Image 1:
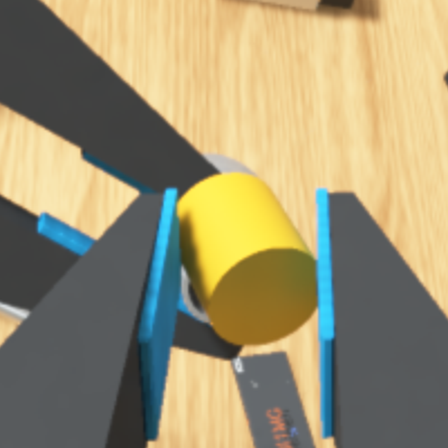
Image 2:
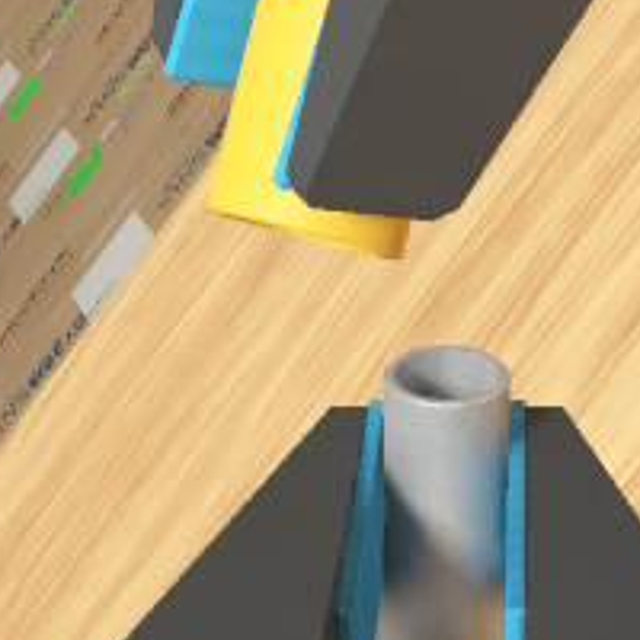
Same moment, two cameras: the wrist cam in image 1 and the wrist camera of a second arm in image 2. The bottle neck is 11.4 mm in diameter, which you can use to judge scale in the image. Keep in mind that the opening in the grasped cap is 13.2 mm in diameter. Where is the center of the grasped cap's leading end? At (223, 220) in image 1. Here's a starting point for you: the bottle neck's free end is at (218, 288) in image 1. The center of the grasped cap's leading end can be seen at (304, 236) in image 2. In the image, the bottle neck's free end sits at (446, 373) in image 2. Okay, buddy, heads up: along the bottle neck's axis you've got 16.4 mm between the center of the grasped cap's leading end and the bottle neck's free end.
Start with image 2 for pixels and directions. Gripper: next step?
Tilt the grasped cap's back end 15.5° left and 27.2° to the near side, pivoting on its leading end. Move the grasped cap 11.9 mm right and 5.8 mm to the far side. Then slide it straight on.
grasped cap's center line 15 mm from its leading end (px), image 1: (257, 281)
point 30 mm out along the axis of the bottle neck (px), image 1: (226, 331)
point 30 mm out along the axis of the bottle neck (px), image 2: (446, 51)
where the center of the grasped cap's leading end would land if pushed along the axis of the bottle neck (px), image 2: (311, 408)
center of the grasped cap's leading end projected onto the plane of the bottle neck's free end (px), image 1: (218, 205)
